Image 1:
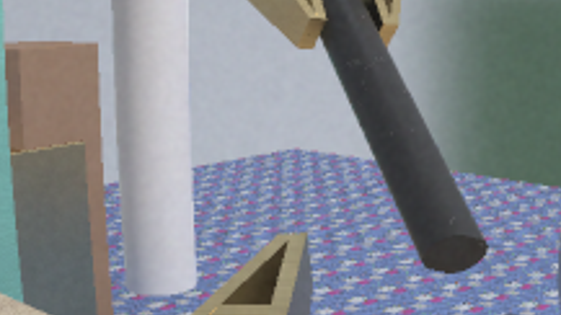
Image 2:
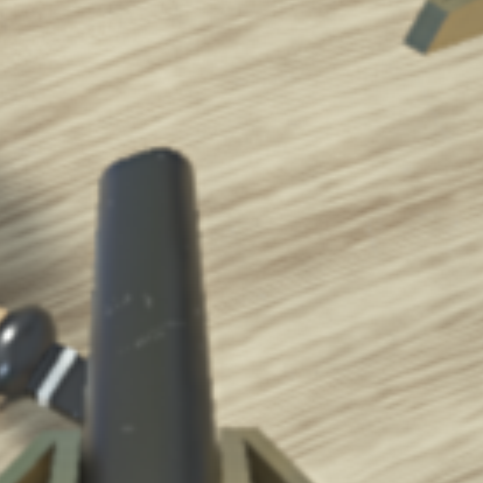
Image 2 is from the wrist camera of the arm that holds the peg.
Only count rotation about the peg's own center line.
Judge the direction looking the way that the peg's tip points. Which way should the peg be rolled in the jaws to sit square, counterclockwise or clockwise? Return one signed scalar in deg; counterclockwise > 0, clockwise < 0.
-20
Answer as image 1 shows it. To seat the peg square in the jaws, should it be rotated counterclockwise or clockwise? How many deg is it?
counterclockwise, 20°
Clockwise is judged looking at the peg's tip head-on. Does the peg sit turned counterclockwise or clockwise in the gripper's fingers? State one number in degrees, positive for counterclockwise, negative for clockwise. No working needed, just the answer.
-20
